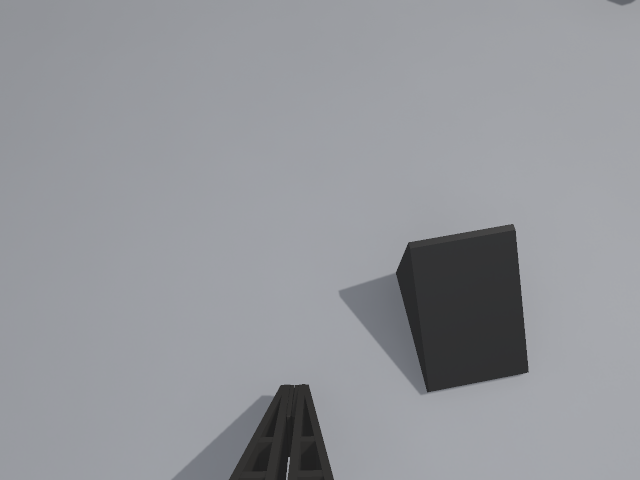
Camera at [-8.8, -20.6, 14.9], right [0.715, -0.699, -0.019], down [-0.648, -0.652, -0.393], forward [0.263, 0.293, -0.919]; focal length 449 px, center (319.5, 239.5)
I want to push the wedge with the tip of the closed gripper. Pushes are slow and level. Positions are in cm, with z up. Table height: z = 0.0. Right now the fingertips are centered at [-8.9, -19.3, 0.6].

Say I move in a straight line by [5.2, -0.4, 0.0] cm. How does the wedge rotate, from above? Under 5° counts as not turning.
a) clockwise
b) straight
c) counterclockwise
a

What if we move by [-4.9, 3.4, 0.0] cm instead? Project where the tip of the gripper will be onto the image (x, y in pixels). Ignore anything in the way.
[96, 439]

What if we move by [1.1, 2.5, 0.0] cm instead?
[268, 321]

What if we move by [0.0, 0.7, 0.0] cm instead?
[280, 386]

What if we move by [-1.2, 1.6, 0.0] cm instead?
[230, 393]
